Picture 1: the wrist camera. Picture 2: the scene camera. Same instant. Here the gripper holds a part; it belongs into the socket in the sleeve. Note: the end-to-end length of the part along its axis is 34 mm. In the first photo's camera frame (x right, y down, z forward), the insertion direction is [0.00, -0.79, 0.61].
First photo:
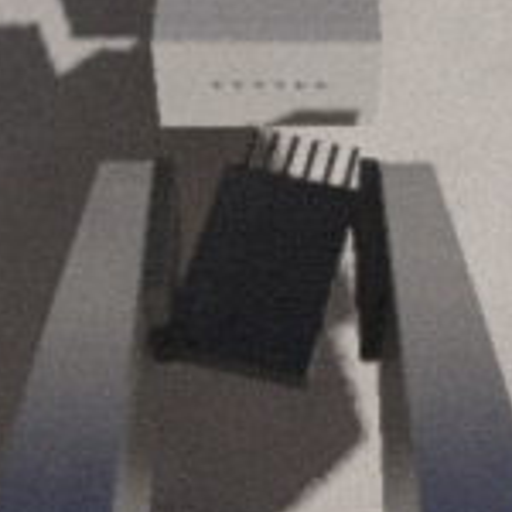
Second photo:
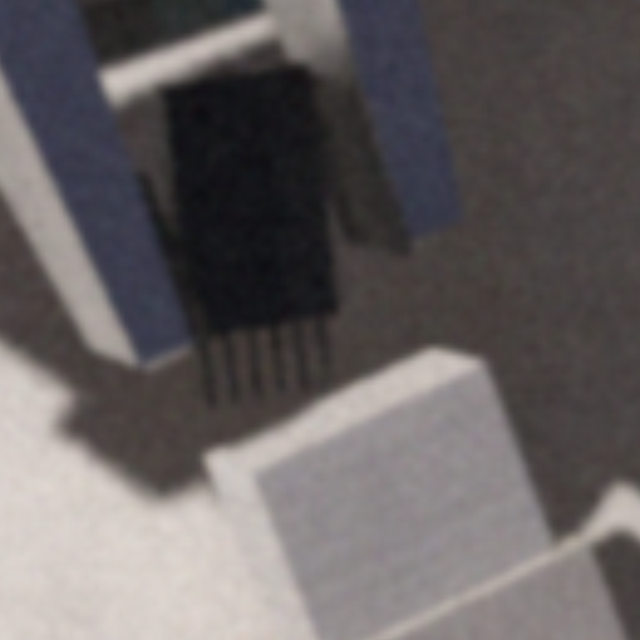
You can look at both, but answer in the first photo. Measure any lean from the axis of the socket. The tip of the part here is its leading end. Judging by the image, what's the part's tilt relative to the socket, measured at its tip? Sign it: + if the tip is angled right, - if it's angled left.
15°
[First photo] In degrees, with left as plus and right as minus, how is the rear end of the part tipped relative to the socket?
+15°
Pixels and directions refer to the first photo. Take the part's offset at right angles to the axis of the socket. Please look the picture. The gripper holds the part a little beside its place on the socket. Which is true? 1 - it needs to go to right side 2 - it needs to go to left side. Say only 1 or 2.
2
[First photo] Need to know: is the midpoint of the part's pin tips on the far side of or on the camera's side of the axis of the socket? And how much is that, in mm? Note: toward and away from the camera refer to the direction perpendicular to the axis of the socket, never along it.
Far side, 7 mm
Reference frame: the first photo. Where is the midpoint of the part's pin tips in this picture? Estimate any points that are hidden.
(306, 139)
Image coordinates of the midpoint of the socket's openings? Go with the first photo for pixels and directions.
(267, 85)
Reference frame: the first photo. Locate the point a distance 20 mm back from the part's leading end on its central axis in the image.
(265, 265)
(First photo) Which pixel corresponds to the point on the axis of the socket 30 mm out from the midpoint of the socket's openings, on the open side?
(267, 291)
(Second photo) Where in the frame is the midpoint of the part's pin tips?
(270, 396)
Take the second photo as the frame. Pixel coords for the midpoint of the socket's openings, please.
(343, 409)
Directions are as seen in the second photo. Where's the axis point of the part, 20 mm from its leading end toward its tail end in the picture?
(246, 205)
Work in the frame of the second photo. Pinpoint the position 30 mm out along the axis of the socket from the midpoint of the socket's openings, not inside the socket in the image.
(239, 141)
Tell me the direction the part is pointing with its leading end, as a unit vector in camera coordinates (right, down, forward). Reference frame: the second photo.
[0.11, 0.98, 0.16]
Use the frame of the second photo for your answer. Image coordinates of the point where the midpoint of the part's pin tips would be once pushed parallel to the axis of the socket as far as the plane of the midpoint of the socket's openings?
(280, 421)
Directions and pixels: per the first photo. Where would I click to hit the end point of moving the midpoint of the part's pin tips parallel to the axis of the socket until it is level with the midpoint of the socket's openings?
(305, 122)
